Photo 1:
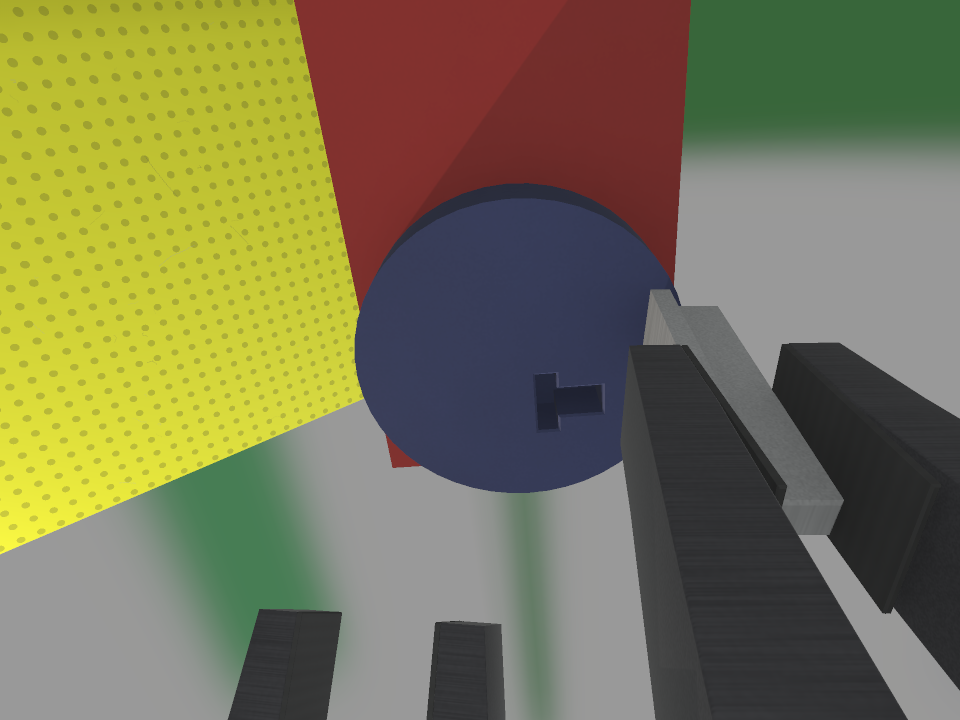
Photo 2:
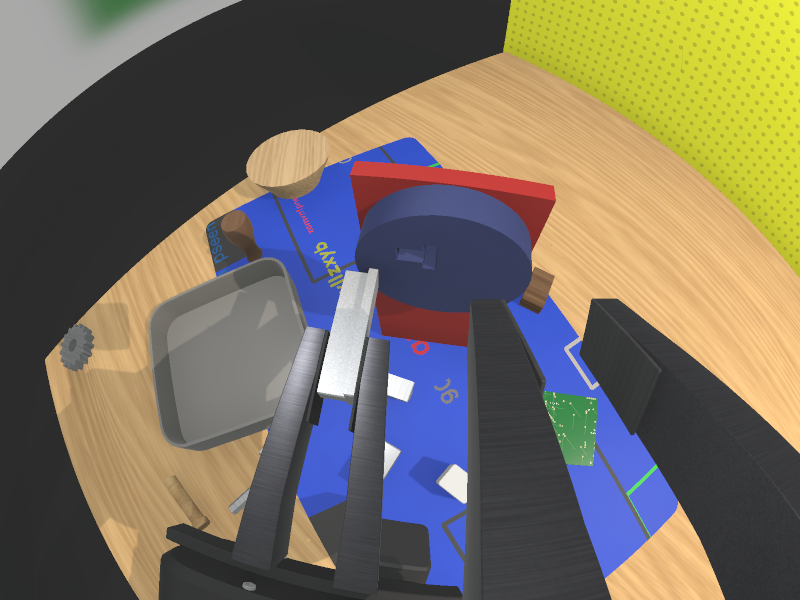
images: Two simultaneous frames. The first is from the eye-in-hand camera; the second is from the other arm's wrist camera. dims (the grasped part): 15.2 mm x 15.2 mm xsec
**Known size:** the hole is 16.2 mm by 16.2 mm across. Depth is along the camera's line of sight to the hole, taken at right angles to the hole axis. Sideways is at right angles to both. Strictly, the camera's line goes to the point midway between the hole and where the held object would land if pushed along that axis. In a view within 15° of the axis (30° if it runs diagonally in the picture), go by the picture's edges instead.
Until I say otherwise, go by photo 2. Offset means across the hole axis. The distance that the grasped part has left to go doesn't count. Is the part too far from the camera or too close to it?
Too far from the camera, by 24.5 mm.
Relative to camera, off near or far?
Far
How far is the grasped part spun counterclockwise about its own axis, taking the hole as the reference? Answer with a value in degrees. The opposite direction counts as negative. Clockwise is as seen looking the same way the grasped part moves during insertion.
-4
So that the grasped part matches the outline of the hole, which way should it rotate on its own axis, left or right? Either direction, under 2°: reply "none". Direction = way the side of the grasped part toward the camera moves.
left
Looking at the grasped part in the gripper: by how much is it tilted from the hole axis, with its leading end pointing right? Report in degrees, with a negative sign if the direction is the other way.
-1
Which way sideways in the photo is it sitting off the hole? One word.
left
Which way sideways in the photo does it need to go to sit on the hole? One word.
right
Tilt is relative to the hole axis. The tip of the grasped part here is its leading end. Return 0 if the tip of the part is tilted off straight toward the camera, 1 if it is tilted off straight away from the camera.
1
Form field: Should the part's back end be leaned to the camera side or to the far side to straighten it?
The back end should be leaned 5° to the far side.
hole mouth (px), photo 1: (569, 401)
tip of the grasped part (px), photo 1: (679, 318)
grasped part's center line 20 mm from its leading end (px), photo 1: (704, 367)
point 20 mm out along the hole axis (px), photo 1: (580, 450)
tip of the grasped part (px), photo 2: (362, 275)
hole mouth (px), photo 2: (416, 256)
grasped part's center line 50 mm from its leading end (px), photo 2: (340, 376)
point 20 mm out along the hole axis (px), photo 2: (409, 298)
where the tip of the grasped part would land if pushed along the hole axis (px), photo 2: (362, 274)
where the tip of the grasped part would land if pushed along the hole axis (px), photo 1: (678, 317)
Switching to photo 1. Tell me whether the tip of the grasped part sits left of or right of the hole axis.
right
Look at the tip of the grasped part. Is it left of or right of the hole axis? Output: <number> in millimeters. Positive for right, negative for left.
30.7
